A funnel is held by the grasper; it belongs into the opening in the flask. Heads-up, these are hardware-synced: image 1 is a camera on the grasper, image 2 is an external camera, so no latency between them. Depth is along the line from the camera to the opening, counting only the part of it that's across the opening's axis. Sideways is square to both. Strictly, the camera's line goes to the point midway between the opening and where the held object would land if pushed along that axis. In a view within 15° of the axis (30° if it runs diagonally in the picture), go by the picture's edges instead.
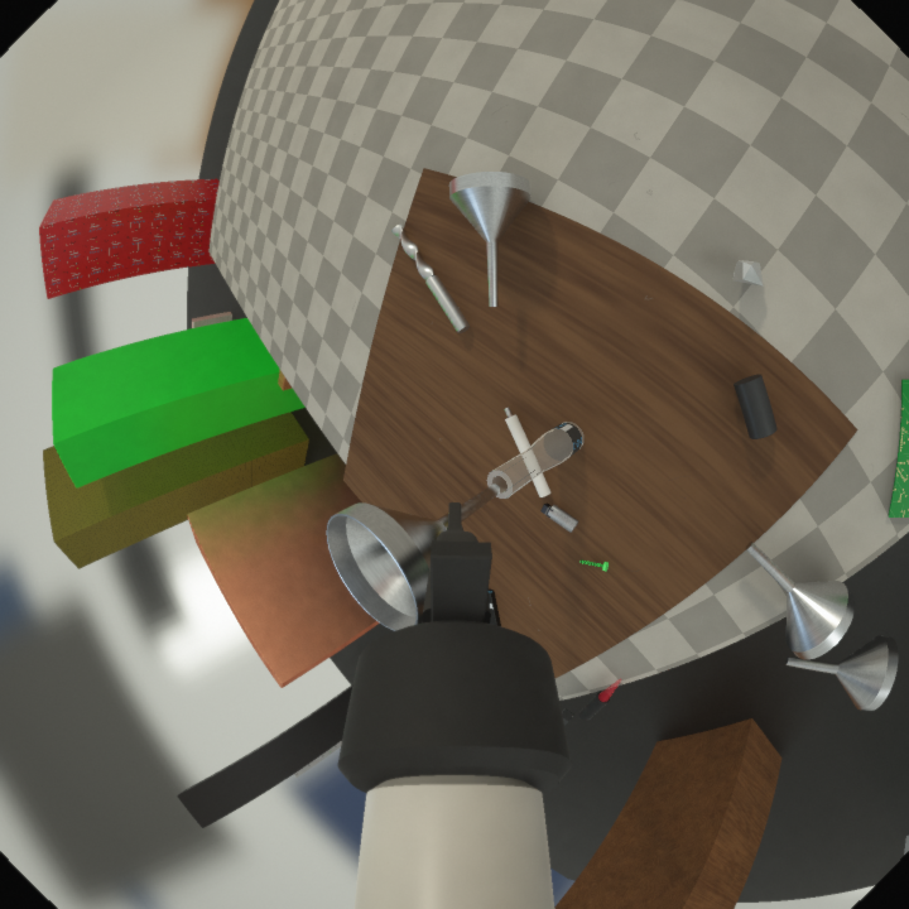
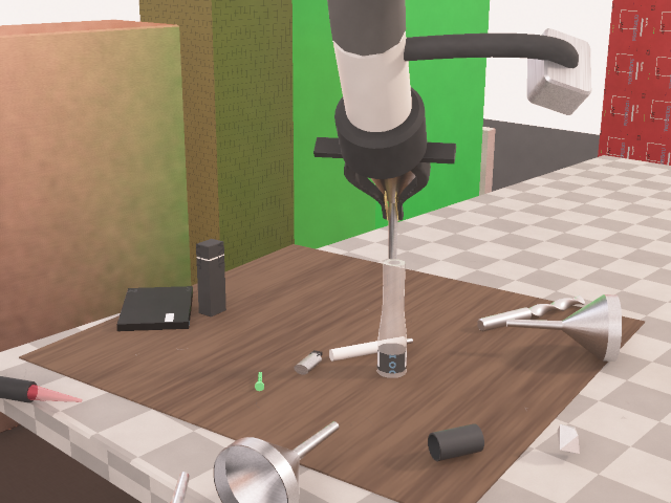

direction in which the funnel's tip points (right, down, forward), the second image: [0.01, 0.95, 0.32]
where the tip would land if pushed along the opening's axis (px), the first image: (498, 486)
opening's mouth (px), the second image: (394, 262)
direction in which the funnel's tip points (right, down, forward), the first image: [0.64, -0.33, 0.70]

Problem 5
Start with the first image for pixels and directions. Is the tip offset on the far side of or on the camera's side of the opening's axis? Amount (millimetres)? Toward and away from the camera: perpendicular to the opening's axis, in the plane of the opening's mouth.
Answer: 1.3 mm to the far side
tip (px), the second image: (392, 258)

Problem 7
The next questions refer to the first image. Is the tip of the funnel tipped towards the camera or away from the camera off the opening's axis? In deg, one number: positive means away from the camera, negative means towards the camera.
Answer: 0
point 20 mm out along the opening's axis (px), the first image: (477, 499)
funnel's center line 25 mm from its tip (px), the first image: (466, 509)
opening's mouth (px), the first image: (499, 484)
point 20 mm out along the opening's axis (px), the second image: (395, 237)
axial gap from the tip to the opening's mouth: 3.3 mm
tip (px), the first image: (495, 489)
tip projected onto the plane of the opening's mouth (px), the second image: (392, 262)
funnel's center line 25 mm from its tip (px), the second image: (393, 227)
